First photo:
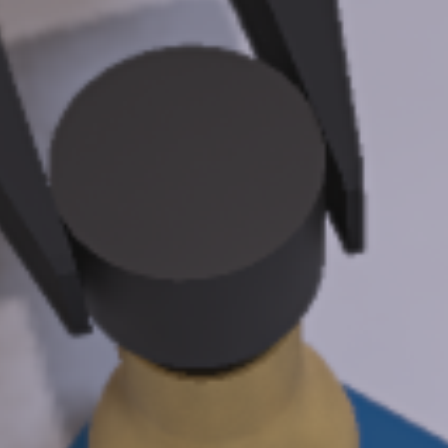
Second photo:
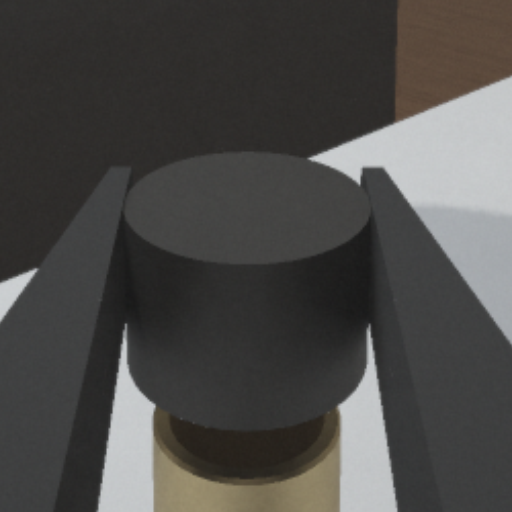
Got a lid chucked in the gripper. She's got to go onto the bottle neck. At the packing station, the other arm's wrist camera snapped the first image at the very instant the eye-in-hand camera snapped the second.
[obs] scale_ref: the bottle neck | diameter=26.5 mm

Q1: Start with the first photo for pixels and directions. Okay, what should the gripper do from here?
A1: It's lined up and straight, so guide it straight on.
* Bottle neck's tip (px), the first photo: (203, 292)
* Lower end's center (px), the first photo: (198, 257)
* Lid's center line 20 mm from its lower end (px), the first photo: (187, 170)
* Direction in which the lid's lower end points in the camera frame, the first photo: [0.02, 0.38, 0.93]
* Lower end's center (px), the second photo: (247, 352)
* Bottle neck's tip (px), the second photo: (246, 414)
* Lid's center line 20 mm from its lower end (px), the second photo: (247, 218)
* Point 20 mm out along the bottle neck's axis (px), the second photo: (246, 282)
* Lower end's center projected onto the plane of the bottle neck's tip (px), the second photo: (247, 414)
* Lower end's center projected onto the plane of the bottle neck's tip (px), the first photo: (203, 293)
